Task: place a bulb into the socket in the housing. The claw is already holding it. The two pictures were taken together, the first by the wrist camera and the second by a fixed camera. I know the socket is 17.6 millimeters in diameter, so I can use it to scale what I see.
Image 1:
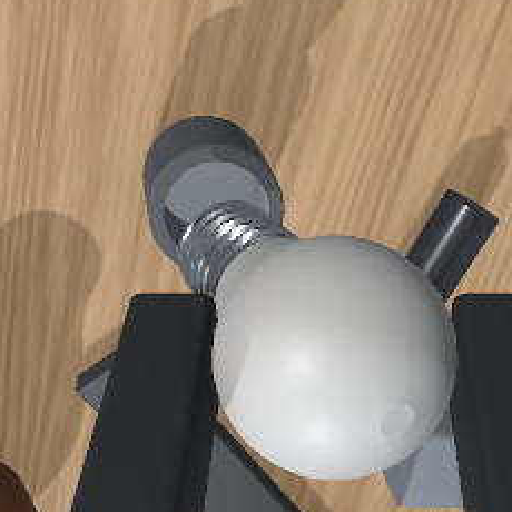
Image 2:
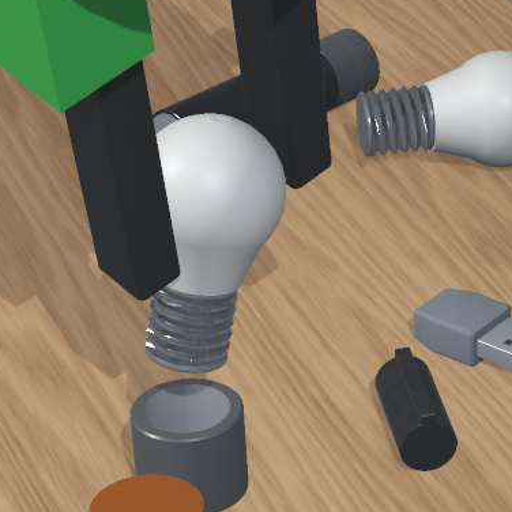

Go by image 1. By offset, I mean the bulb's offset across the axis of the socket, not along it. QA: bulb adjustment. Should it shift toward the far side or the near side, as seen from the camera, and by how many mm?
Near side, 1.2 mm

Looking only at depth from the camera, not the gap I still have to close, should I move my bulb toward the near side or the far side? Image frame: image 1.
Toward the near side.

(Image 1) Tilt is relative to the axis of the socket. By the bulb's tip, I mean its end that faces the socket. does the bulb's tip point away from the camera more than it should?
no

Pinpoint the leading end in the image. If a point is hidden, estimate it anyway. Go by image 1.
(228, 250)

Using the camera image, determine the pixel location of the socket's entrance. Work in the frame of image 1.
(217, 213)

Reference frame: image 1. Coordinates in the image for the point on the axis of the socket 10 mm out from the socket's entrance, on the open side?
(225, 236)

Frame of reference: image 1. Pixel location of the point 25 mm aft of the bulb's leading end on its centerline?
(297, 320)

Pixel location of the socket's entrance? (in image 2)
(186, 408)

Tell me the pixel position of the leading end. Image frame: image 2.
(185, 356)

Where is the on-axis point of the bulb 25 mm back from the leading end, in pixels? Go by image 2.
(202, 240)

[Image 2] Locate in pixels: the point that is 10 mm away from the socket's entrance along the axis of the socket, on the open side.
(183, 366)

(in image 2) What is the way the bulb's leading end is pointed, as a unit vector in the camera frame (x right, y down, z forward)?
[-0.17, 0.90, 0.40]

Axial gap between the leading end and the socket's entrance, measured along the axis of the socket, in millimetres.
13.1 mm

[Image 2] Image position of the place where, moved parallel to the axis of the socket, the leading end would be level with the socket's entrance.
(190, 410)

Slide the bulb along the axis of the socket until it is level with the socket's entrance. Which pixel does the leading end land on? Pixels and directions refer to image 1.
(218, 220)

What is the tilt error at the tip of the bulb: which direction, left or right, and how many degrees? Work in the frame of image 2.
Left, 11.6°

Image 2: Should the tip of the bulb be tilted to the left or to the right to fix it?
The tip should be tilted to the right.

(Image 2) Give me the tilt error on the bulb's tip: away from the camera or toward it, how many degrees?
Toward the camera, 7.4°

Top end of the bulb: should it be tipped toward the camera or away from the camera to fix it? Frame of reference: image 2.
toward
